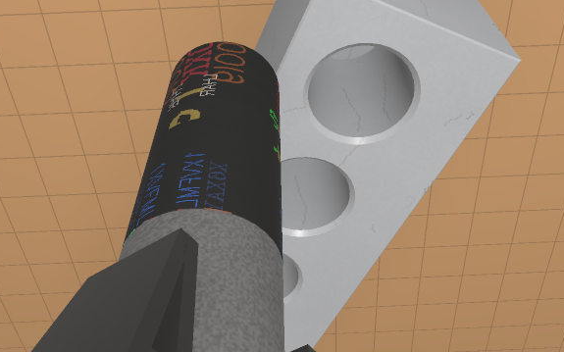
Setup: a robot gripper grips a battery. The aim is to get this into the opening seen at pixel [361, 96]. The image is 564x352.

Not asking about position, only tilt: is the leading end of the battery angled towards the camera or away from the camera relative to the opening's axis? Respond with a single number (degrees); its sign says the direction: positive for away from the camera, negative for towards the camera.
0
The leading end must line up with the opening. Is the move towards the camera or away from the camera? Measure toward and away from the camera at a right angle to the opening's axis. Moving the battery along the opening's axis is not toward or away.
away
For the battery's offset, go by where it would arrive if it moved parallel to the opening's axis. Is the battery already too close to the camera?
Yes
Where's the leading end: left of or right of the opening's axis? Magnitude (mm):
26.8 mm left
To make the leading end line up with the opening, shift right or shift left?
right
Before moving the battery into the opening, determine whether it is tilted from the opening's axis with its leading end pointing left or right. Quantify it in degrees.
1° left
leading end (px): [225, 89]
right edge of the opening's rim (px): [415, 94]
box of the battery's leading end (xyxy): [170, 40, 279, 134]
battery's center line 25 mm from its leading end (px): [214, 169]
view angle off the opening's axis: 32°
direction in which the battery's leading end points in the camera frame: [-0.04, -0.57, 0.82]
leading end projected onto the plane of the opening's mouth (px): [225, 86]
